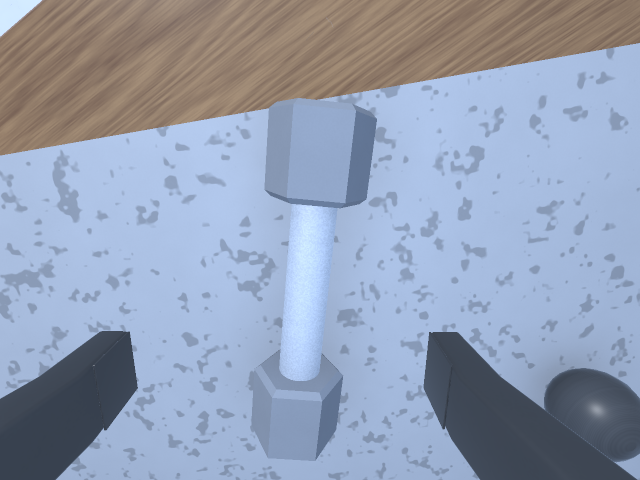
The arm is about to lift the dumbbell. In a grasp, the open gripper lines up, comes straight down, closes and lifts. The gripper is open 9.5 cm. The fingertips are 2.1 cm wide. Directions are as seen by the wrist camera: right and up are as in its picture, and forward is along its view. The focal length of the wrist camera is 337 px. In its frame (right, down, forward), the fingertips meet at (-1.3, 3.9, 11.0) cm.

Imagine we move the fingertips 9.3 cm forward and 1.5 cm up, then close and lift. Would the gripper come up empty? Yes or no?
No

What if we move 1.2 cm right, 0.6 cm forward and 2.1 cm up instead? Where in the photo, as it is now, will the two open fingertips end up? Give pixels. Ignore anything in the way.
(178, 291) and (455, 292)

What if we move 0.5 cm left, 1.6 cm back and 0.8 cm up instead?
(83, 350) and (425, 350)

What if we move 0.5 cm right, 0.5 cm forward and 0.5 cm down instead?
(157, 370) and (436, 370)

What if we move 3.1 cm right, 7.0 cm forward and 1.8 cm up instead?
(264, 280) and (441, 281)
